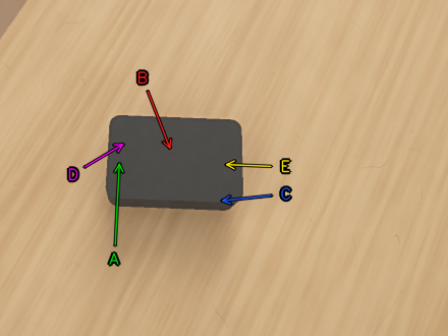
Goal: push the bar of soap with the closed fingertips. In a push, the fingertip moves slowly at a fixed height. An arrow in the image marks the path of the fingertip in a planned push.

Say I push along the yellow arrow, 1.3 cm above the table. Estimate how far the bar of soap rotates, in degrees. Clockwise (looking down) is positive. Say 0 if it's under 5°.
0
